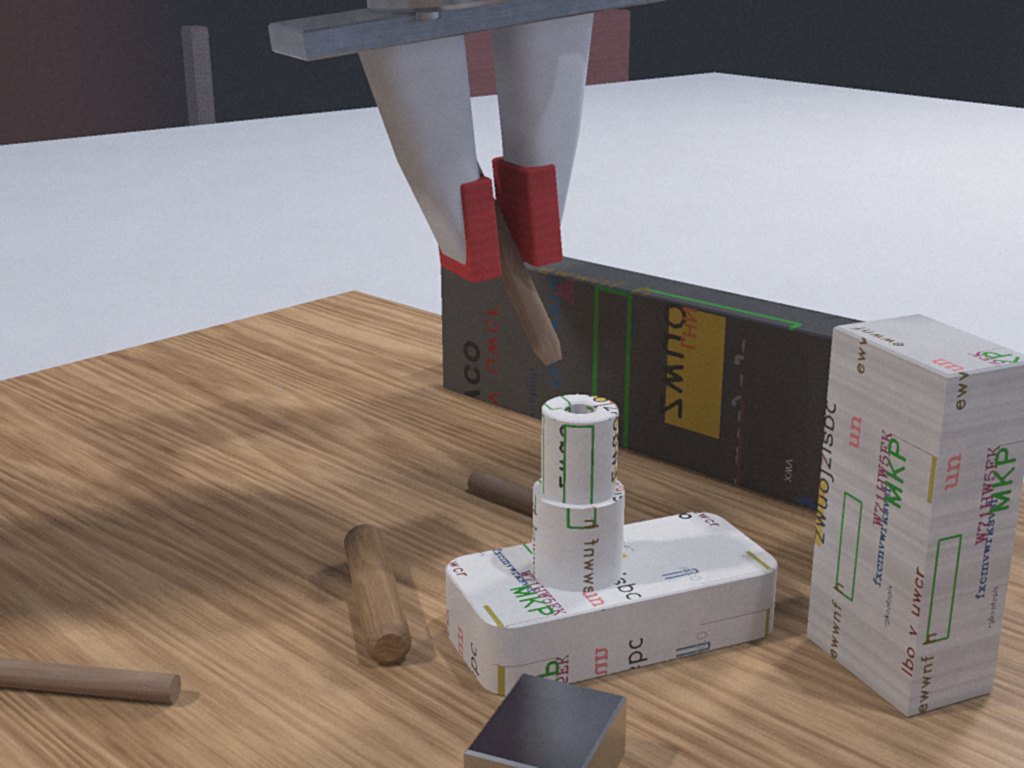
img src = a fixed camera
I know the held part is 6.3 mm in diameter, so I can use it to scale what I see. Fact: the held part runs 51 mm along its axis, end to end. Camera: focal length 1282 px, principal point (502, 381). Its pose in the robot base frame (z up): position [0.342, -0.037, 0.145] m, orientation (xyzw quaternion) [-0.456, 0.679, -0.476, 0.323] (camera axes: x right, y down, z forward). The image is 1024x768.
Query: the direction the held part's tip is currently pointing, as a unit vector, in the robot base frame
[-0.42, -0.27, -0.87]
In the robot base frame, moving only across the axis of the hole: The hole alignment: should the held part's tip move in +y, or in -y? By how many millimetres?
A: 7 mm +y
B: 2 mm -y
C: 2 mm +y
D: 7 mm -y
B
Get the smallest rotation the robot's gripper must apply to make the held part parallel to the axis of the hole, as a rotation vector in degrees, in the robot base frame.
[16, -25, 0]
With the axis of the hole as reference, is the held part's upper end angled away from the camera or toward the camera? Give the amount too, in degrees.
away, 17 deg
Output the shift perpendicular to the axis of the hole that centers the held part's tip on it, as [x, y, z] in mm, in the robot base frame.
[-10.2, -2.1, 0.0]
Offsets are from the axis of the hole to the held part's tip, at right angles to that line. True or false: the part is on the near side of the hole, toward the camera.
False
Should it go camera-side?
Yes.
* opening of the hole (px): (580, 407)
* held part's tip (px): (553, 362)
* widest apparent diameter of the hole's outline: 32 px
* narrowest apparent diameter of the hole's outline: 11 px
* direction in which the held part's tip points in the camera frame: [0.41, 0.91, 0.02]
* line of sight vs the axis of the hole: 69 deg
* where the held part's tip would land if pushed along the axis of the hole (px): (553, 394)
